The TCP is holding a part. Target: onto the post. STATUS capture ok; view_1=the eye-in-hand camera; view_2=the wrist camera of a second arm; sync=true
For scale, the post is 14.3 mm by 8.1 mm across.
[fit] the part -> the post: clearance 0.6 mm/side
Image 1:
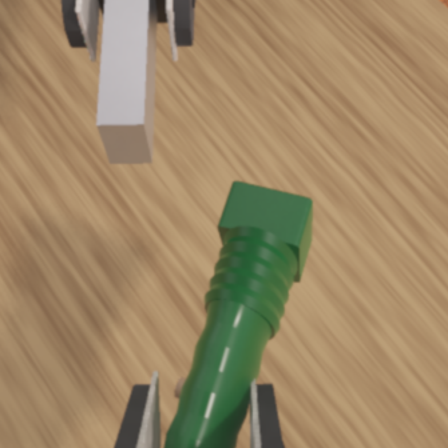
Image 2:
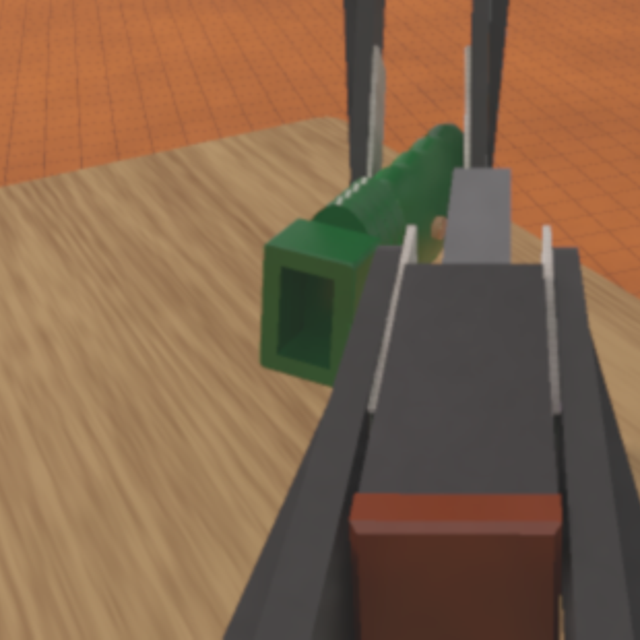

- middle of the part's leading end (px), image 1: [274, 211]
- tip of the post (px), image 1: [125, 145]
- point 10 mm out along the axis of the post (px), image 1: [123, 195]
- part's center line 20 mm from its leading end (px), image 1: [245, 303]
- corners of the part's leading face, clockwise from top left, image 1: [232, 178], [313, 197], [312, 241], [241, 223]
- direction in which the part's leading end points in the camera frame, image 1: [0.31, -0.90, 0.32]
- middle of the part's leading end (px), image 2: [305, 318]
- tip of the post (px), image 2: [482, 214]
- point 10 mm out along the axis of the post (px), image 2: [484, 186]
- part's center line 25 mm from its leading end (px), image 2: [374, 250]
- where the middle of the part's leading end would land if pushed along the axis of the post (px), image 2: [299, 334]
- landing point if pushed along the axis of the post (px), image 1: [273, 190]
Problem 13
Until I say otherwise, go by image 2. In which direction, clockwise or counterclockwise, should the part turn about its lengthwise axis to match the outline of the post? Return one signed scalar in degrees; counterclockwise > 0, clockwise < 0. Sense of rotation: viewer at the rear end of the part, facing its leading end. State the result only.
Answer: -5.5
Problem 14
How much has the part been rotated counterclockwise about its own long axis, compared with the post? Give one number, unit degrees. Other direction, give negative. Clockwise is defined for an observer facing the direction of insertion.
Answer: 5.5
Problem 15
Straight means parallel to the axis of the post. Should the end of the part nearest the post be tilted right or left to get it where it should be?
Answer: right
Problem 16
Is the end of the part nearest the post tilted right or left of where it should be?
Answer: left
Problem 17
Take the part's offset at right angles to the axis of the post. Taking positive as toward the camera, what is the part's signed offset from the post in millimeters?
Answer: -25.4 mm
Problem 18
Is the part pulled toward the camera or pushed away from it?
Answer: pushed
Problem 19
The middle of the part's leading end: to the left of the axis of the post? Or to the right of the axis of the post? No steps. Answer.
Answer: left
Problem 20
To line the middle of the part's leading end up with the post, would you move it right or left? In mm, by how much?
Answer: 22.4 mm right
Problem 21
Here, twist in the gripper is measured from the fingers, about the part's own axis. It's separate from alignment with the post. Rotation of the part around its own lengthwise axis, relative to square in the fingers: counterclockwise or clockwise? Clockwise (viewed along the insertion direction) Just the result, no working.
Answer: counterclockwise
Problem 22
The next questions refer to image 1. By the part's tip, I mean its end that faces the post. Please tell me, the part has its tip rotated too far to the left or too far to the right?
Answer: Too far to the right.
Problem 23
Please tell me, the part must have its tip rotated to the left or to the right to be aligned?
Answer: To the left.
